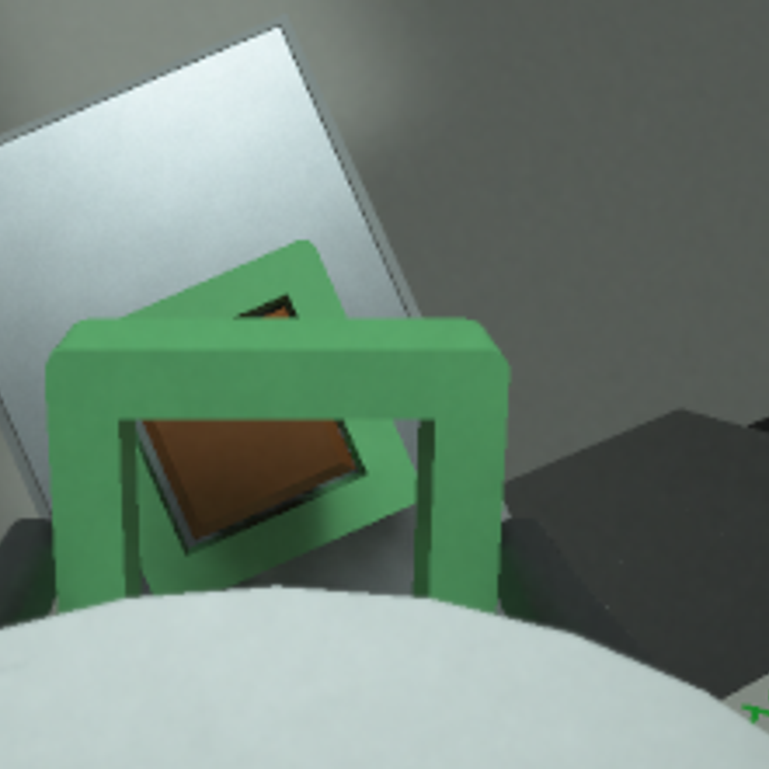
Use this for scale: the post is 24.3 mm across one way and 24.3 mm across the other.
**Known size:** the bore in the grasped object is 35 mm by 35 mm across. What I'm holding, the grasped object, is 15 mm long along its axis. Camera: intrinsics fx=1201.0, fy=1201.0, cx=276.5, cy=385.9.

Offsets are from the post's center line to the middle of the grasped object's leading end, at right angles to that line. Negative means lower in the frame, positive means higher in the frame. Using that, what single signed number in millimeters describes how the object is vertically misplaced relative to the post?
-11.5 mm
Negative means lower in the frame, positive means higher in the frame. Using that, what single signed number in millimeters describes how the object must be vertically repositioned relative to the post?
+11.5 mm
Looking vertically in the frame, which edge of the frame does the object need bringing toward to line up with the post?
The top edge
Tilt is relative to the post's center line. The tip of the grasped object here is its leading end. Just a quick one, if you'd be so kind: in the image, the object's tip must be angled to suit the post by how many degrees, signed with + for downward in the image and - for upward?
+18°
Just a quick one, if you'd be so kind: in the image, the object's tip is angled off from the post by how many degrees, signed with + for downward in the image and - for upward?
-18°
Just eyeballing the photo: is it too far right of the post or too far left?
It's too far right.
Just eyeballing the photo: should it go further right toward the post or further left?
It should go further left.
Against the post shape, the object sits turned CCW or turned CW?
CW
